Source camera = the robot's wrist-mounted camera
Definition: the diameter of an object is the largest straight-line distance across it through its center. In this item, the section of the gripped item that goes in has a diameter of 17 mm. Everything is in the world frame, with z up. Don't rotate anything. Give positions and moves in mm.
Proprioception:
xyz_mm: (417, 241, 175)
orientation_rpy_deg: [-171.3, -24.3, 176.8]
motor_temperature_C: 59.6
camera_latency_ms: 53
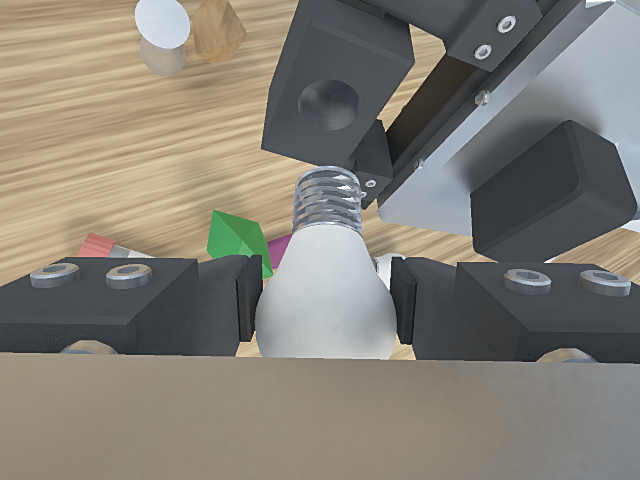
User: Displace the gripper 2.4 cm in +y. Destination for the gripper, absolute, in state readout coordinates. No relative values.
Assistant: (417, 265, 175)
